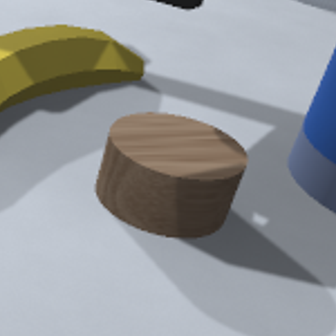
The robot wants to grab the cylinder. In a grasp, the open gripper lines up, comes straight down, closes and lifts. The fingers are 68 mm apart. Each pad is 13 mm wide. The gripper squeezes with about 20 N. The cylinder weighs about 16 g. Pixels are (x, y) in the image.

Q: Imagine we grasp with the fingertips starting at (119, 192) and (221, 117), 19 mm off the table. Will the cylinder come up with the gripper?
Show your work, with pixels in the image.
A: Way in: clear.
The fingers overlap it by 3 mm from their tips.
Width at the pads: 39 mm
Once gripped, the pads press on it head-on.
Weight: about 16 g
Center of mass: (167, 172), 0 mm horizontally from the middle of where it's gripped
The pads can hold that.
Answer: Yes
